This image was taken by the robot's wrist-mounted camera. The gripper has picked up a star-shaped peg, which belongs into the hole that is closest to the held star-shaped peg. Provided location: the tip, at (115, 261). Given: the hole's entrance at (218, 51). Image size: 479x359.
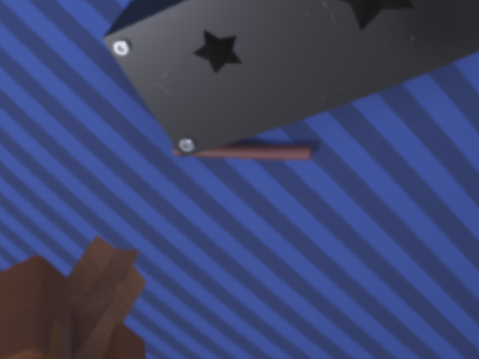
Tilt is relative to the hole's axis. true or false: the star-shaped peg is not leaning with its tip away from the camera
false
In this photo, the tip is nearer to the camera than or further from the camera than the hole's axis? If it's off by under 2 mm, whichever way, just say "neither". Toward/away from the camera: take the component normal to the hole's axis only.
neither
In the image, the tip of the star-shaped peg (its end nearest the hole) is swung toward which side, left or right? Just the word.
right
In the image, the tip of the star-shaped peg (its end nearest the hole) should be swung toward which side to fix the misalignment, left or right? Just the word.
left
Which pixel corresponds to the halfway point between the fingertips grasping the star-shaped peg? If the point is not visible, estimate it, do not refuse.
(56, 319)
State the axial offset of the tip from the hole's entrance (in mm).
90.4 mm
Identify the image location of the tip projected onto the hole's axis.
(118, 261)
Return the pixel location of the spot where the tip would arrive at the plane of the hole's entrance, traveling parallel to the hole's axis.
(215, 52)
